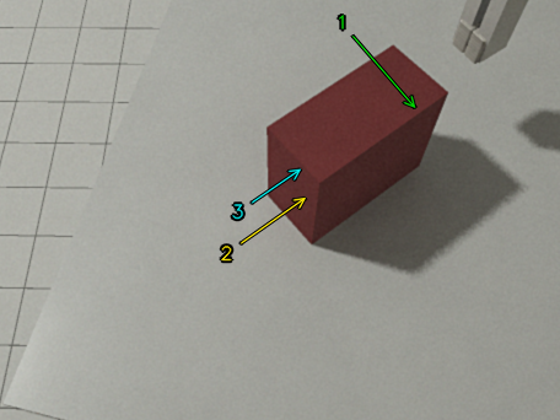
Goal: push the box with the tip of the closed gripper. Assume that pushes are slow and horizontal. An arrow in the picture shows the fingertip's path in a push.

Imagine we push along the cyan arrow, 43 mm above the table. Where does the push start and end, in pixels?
From (251, 202) to (299, 169)

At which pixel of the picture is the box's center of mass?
(350, 148)

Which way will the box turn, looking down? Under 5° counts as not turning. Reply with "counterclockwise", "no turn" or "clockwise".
no turn
